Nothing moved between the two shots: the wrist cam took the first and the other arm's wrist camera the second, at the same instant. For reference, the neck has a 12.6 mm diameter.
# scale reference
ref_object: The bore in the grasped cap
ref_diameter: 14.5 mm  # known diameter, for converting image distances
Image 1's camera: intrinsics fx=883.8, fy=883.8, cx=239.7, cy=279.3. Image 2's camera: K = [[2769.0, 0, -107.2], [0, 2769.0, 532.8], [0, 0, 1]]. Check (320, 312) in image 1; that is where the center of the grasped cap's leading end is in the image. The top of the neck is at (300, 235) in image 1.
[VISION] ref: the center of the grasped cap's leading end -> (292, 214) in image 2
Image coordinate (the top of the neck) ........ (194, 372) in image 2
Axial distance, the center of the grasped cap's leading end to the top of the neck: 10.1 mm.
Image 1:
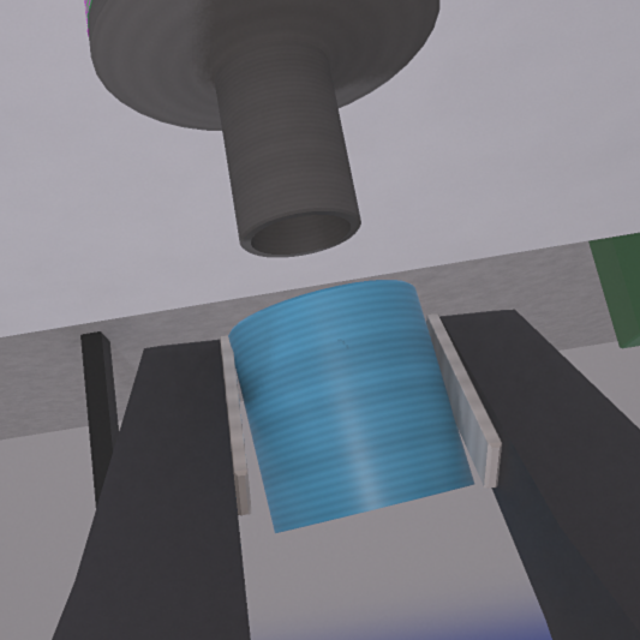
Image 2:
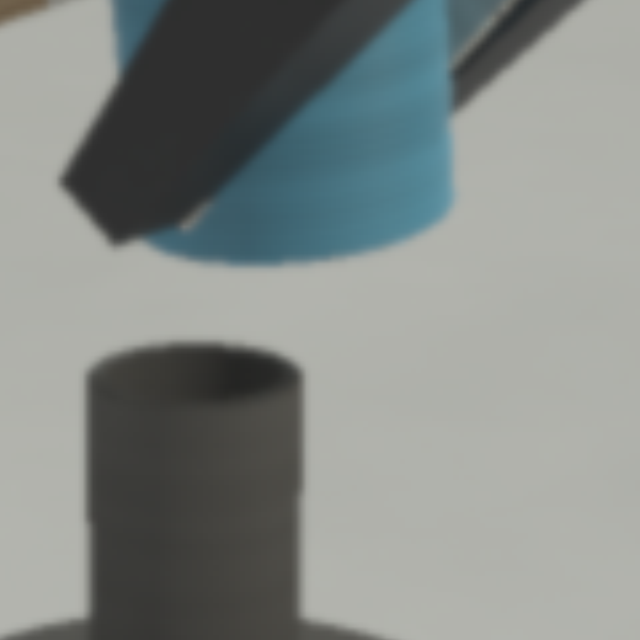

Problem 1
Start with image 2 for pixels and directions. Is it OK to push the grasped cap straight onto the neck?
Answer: No. Swing the grasped cap's back end 5° right and 3° away from the camera, pivoting on its leading end. Move the grasped cap 5.4 mm left and 2.9 mm away from the camera. Then guide it straight on.
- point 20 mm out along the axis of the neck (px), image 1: (335, 429)
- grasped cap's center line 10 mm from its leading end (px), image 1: (349, 418)
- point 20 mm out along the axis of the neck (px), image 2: (195, 26)
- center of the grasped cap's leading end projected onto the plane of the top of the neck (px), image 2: (289, 388)
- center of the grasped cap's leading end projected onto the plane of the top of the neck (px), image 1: (302, 212)
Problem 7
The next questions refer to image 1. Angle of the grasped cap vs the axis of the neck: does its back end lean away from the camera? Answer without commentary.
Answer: yes
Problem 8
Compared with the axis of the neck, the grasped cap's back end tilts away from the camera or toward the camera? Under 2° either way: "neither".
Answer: away
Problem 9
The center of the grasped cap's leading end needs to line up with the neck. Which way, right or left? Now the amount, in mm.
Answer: 0.6 mm left
